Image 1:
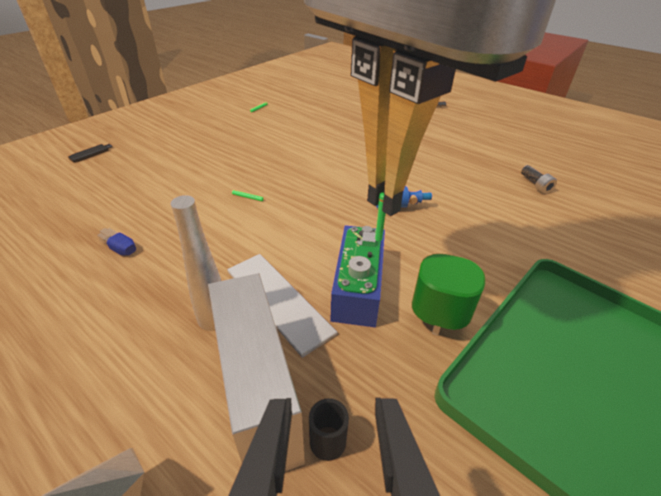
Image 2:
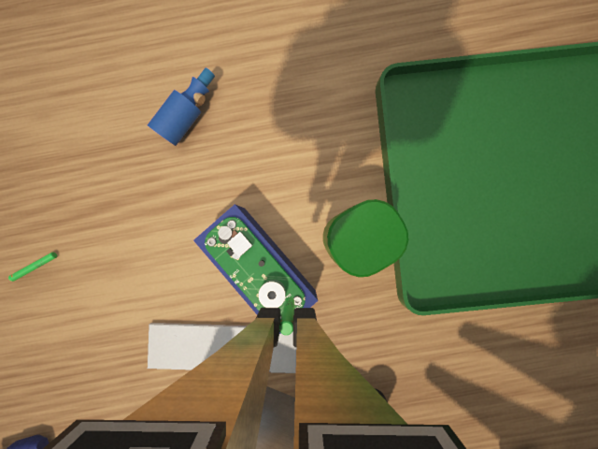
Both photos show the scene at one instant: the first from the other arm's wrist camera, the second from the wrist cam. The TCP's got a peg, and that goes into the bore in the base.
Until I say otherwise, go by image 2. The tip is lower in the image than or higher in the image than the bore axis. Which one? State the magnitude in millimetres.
higher, 3.2 mm

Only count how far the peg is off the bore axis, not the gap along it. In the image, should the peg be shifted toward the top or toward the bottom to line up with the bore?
Toward the bottom

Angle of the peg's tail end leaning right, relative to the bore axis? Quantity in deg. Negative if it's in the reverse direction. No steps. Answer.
0

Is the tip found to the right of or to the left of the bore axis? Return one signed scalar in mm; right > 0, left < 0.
10.8

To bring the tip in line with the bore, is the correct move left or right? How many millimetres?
left, 10.8 mm

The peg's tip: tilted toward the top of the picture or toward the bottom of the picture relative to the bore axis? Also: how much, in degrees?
up, 1 deg
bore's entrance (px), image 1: (359, 263)
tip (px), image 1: (378, 239)
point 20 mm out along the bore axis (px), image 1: (361, 240)
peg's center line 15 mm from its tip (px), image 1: (381, 219)
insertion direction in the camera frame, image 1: [-0.02, 0.75, 0.66]
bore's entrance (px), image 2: (271, 295)
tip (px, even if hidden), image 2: (289, 301)
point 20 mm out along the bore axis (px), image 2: (267, 305)
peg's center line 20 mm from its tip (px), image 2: (287, 316)
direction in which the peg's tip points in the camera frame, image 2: [0.00, 0.01, 1.00]
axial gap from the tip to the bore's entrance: 26.6 mm
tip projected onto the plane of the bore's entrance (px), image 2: (291, 289)
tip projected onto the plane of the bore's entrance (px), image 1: (374, 270)
